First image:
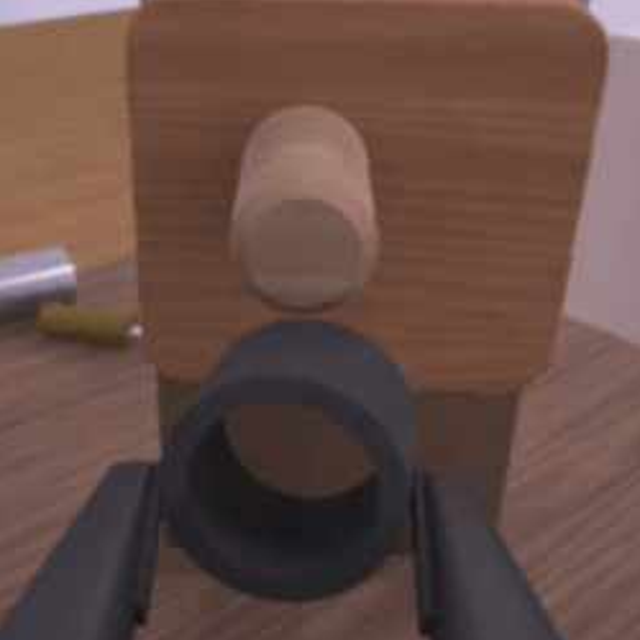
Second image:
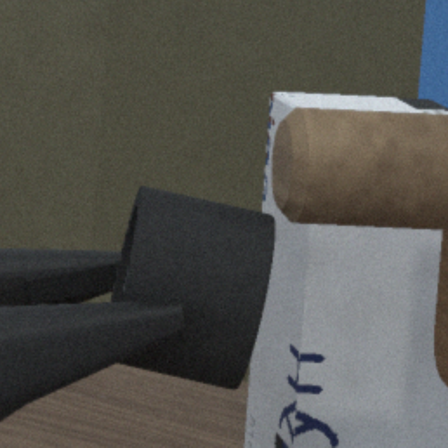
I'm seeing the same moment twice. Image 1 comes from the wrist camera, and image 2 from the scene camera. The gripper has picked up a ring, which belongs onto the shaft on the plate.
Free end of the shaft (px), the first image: (303, 254)
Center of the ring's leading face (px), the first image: (307, 421)
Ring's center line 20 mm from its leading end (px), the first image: (281, 492)
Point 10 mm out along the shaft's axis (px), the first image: (302, 290)
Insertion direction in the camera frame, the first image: [0.03, -0.54, 0.84]
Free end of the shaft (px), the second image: (281, 164)
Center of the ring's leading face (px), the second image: (254, 302)
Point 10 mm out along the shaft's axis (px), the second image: (216, 161)
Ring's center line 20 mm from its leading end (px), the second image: (125, 273)
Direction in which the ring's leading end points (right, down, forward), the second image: [0.97, 0.22, -0.08]
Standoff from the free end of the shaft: 0.003 m
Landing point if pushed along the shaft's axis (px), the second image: (273, 303)
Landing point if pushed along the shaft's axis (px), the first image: (307, 409)
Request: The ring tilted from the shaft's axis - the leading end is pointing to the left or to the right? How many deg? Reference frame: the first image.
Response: Right, 8°
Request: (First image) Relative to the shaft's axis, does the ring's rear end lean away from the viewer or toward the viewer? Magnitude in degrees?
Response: Toward, 9°
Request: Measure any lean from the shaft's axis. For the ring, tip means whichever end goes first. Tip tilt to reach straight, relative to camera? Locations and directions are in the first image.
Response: 9° toward the camera.
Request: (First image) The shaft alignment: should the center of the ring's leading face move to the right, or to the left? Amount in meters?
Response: Left, 0.001 m
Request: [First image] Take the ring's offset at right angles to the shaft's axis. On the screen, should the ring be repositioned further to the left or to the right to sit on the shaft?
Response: It should be repositioned further to the left.
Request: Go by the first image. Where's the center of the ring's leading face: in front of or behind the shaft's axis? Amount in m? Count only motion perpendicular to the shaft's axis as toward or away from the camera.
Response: Behind, 0.021 m
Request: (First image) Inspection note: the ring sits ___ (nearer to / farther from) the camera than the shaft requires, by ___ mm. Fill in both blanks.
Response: Farther from, 21 mm
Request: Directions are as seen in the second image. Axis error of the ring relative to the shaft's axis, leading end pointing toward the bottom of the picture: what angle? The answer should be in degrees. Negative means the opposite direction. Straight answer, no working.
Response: 10
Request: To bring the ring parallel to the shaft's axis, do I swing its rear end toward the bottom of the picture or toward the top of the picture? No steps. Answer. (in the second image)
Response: Down
